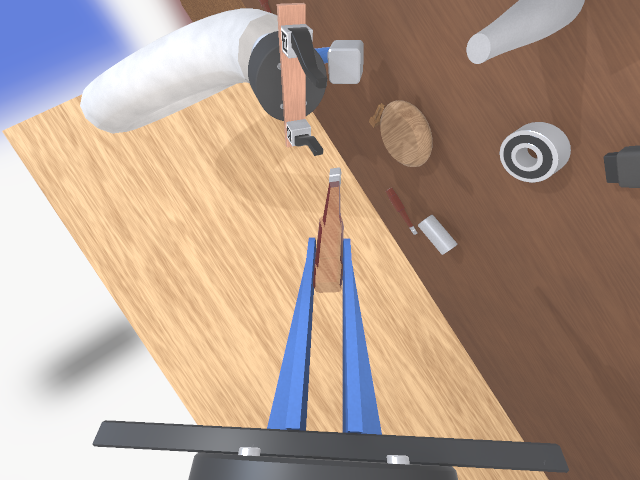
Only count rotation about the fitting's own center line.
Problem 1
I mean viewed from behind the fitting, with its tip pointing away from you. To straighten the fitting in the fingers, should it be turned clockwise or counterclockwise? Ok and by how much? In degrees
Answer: clockwise, 12°
